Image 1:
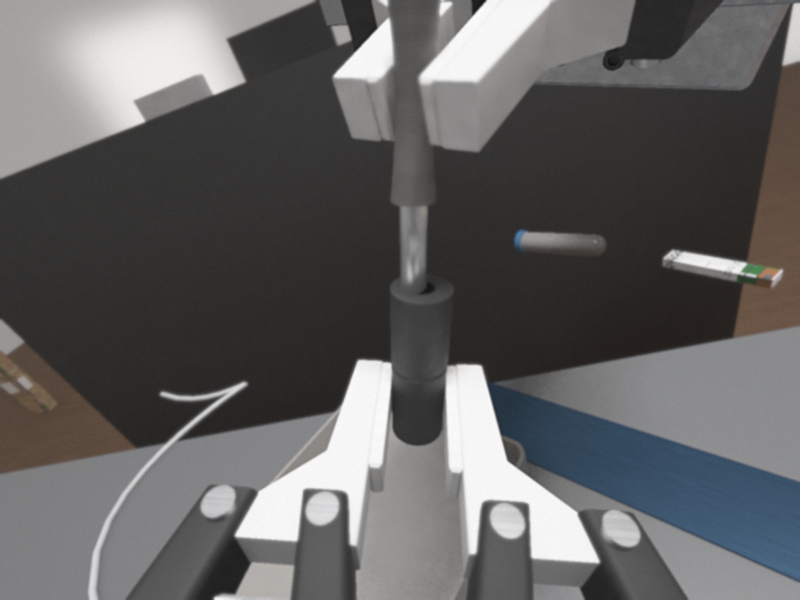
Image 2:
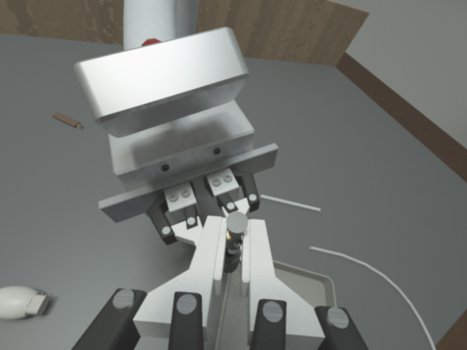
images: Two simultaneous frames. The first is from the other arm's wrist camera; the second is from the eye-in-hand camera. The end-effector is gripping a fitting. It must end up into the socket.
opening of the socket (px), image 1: (421, 287)
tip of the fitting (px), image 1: (413, 287)
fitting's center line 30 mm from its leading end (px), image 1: (413, 92)
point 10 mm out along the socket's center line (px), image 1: (423, 233)
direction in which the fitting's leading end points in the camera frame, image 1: [0.01, 0.86, 0.50]
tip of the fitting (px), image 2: (232, 249)
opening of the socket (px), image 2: (229, 251)
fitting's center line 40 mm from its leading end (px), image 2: (236, 223)
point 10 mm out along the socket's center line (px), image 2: (229, 247)
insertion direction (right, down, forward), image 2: [-0.03, 0.50, 0.87]
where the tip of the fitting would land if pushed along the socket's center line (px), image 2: (232, 249)
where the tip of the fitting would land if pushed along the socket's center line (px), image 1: (413, 288)

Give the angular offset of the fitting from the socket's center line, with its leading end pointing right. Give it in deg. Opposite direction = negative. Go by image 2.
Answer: -0.9
